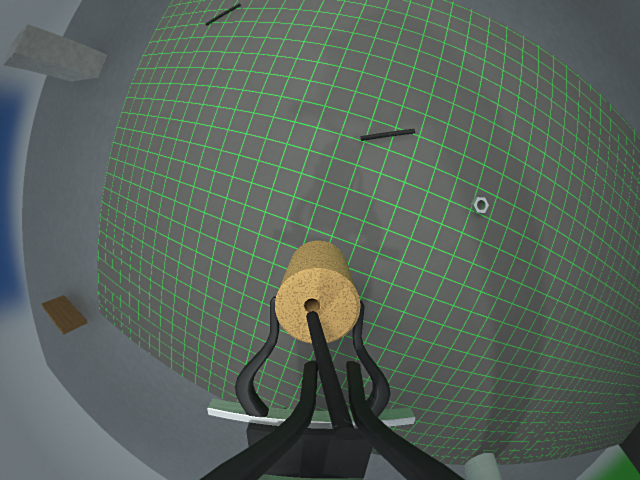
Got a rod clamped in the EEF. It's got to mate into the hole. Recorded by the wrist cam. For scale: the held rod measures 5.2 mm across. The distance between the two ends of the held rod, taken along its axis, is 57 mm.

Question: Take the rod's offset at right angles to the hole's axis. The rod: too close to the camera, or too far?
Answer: Too far
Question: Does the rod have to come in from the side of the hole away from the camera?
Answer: Yes
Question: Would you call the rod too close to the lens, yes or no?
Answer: No
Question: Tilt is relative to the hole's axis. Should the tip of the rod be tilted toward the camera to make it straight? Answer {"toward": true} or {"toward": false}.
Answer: {"toward": false}
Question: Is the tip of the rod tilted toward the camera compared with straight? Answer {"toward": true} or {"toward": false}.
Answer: {"toward": true}
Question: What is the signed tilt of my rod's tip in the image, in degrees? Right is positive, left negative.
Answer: -10°
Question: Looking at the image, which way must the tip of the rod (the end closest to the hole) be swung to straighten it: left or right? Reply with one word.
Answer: right
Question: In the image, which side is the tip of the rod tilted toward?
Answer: Left
